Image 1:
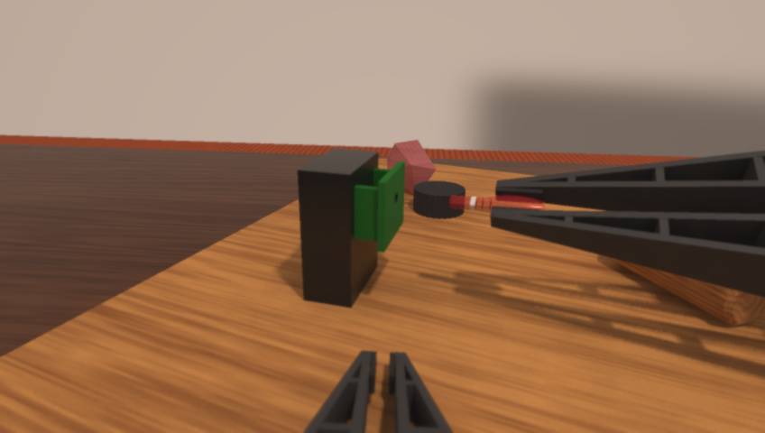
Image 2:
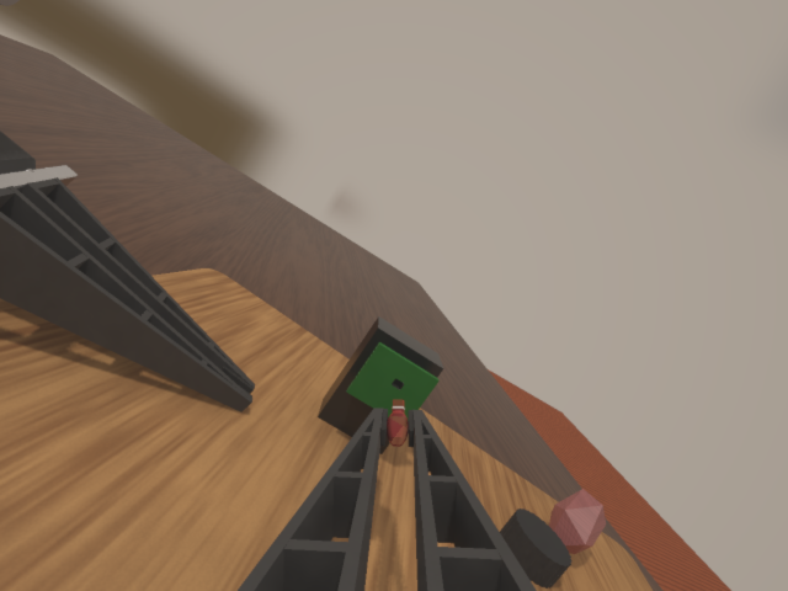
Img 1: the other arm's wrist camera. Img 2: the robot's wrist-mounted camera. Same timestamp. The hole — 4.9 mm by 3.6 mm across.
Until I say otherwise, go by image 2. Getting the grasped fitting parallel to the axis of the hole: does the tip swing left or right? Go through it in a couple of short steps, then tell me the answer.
Tip at (398, 402)
30 mm back along its center line: (397, 434)
If it were straight, that would be at (401, 443)
The difference has a component of 3.4 px left
At about 2.91 px/mm, that's 3.4 / 2.91 = 1.2 mm
Its rear end leans asin(1.2 / 30) = 2° that way, so its tip points right
Answer: Left
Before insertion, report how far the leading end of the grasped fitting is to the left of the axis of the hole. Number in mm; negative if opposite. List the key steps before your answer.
Tip at (398, 402), hole at (397, 384)
Gap along the axis ≈ 22.2 mm
Pushed straight in, it lands at (396, 380)
Its miss has a component of 0.7 px left
Scale that way ≈ 2.15 px/mm
Offset = 0.7 / 2.15 = 0.3 mm
Answer: 0.3
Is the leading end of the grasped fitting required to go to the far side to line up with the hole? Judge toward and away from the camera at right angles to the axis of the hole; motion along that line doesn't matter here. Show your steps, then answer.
Image 2: tip at (398, 402), hole at (397, 384)
Image 1: tip at (450, 201), hole at (396, 198)
Let g be the gap along the axis, d the offset away from image 2's camera, and s the offset to the right in image 2
s ≈ -0.3 mm
In image 2 it looks 7.5 mm out along the axis: 0.42 g + 0.91 d = 7.5
In image 1 it looks 21.3 mm out along the axis: 0.98 g + 0.18 d + 0.12 s = 21.3
Solving: g = 22.1 mm, d = -2.0 mm
Answer: Yes
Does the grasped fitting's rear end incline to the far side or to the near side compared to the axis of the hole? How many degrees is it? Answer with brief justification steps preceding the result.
If it were straight, the grasped fitting would be seen about 27° from end-on
It's seen about 21° from end-on
Its rear end leans 27 - 21 = 6° to the near side, so its tip points to the far side
Answer: 6 degrees to the near side
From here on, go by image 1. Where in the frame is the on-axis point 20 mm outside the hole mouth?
(445, 203)
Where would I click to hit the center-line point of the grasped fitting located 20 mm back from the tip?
(502, 205)
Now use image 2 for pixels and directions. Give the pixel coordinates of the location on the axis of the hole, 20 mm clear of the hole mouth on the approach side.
(399, 404)
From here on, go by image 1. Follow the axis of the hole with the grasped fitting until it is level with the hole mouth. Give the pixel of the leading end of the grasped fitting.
(395, 196)
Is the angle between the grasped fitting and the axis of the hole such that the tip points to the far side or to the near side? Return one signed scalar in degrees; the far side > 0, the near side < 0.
6
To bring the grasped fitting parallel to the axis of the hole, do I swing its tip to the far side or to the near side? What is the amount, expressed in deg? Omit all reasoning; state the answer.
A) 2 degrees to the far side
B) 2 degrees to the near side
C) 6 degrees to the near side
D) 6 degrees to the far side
C
